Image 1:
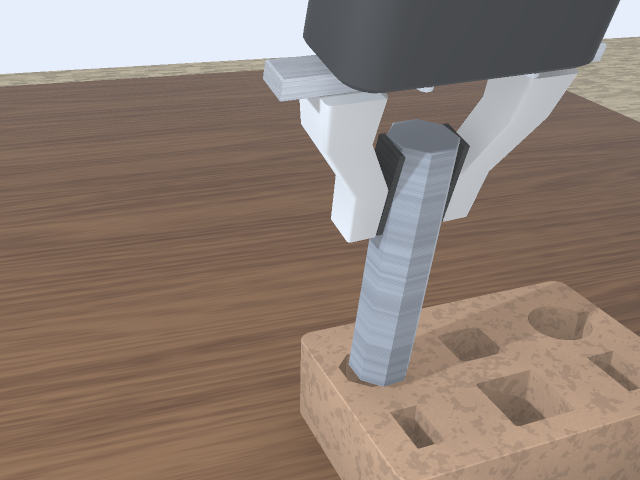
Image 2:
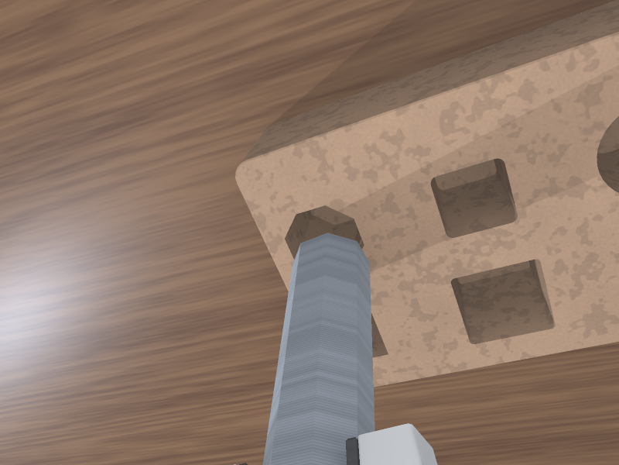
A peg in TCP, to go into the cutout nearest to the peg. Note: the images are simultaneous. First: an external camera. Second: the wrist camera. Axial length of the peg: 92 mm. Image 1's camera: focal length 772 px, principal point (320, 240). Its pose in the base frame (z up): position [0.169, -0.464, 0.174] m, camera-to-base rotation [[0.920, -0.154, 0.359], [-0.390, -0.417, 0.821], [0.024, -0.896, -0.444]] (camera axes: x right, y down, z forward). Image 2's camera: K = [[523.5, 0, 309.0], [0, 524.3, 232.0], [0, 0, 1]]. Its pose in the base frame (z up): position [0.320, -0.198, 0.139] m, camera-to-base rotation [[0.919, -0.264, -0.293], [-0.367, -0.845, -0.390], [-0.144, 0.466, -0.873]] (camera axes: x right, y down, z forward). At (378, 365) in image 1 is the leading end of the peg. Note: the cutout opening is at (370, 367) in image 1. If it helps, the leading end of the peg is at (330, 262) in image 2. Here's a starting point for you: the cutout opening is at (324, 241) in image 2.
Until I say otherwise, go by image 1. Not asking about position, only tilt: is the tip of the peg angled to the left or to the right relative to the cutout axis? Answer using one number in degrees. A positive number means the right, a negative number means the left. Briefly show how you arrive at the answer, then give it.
Tip at (378, 365)
50 mm back along its center line: (401, 251)
If it were straight, that would be at (387, 239)
The difference has a component of 14.1 px to the right
At about 3.11 px/mm, that's 14.1 / 3.11 = 4.5 mm
Its back end leans asin(4.5 / 50) = 5° that way, so its tip points to the left
=> -5

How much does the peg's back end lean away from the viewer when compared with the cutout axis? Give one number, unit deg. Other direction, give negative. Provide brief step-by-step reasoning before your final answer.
If it were straight, the peg would be seen about 55° from end-on
It's seen about 47° from end-on
Its back end leans 55 - 47 = 8° toward the viewer, so its tip points away from the viewer
=> -8

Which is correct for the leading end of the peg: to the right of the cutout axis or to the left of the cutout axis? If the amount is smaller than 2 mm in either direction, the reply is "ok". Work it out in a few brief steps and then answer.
Tip at (378, 365), cutout at (370, 367)
Gap along the axis ≈ 4.2 mm
Pushed straight in, it lands at (378, 374)
Its miss has a component of 8.3 px to the right
Scale that way ≈ 2.78 px/mm
Offset = 8.3 / 2.78 = 3.0 mm
=> Right

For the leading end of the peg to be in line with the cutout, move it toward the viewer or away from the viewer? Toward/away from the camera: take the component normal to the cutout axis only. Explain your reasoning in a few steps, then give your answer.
Image 1: tip at (378, 365), cutout at (370, 367)
Image 2: tip at (330, 262), cutout at (324, 241)
Let g be the gap along the axis, d the offset away from image 1's camera, and s the offset to the right in image 1
s ≈ 3.0 mm
In image 1 it looks 1.1 mm out along the axis: 0.81 g + 0.58 d = 1.1
In image 2 it looks 5.3 mm out along the axis: 0.5 g - 0.87 d - 0.07 s = 5.3
Solving: g = 4.2 mm, d = -3.9 mm
=> Away

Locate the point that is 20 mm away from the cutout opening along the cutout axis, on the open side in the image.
(373, 320)

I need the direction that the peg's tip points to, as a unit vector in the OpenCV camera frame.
[-0.10, 0.81, 0.57]

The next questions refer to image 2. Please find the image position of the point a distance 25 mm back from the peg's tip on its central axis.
(326, 328)

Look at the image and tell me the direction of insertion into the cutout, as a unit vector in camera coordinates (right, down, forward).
[0.14, -0.47, 0.87]

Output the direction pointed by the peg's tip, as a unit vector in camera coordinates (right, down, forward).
[0.07, -0.60, 0.80]

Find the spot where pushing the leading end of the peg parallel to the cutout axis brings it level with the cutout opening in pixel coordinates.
(332, 255)

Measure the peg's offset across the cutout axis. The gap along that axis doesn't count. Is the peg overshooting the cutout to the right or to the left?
right

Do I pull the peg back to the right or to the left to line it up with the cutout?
left
